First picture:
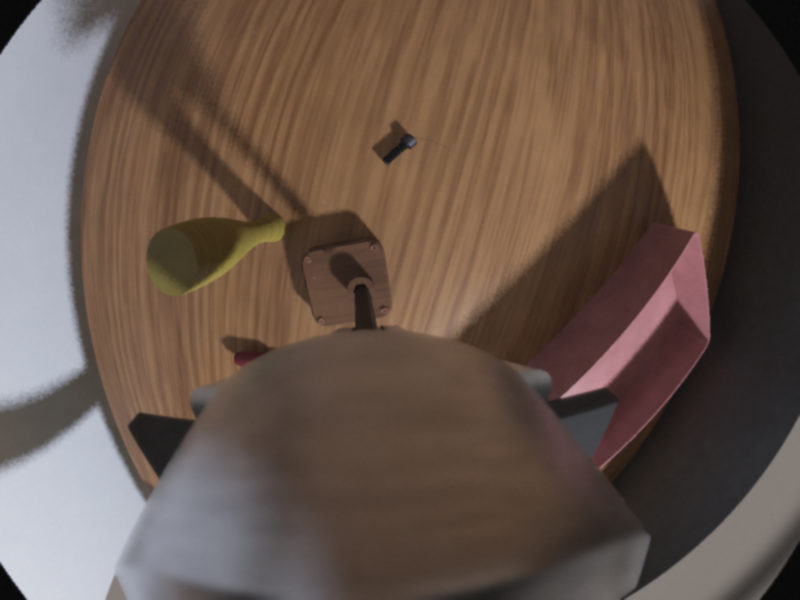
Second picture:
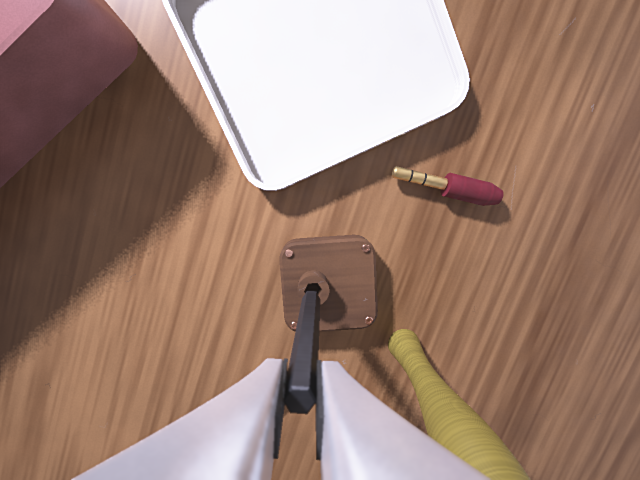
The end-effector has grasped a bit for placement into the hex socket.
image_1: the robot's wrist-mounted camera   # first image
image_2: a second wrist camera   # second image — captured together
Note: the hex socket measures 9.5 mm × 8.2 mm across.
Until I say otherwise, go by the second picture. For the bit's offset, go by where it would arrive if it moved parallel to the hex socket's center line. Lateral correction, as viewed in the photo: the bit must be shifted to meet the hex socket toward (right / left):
Right
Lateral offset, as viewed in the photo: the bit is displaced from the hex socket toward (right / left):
Left
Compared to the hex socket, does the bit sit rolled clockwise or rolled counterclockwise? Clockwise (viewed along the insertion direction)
clockwise
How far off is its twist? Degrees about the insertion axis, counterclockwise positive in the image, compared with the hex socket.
-7
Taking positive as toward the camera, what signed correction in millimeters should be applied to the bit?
+1 mm
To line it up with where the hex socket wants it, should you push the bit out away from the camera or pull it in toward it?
Pull in
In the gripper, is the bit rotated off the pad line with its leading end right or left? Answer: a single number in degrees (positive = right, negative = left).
+2
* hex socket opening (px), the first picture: (361, 290)
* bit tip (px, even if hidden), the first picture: (362, 293)
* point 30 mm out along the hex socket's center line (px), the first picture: (360, 309)
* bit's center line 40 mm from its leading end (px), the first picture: (365, 320)
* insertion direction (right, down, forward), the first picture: [-0.10, -0.35, 0.93]
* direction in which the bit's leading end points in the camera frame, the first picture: [-0.13, -0.33, 0.94]
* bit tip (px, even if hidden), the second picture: (311, 298)
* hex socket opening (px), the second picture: (313, 291)
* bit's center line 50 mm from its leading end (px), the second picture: (305, 351)
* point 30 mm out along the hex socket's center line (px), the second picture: (313, 313)
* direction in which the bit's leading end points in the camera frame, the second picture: [0.01, -0.16, 0.99]
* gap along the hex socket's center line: 8 mm
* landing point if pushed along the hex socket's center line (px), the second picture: (311, 292)
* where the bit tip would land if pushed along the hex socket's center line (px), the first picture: (362, 289)
